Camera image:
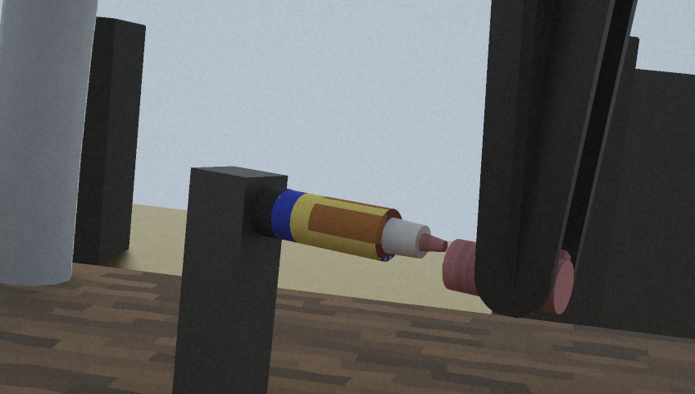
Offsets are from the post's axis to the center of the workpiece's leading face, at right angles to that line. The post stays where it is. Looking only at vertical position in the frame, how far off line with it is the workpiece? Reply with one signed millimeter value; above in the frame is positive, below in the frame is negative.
-4.5 mm

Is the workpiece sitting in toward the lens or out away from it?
out

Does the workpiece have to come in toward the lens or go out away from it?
in
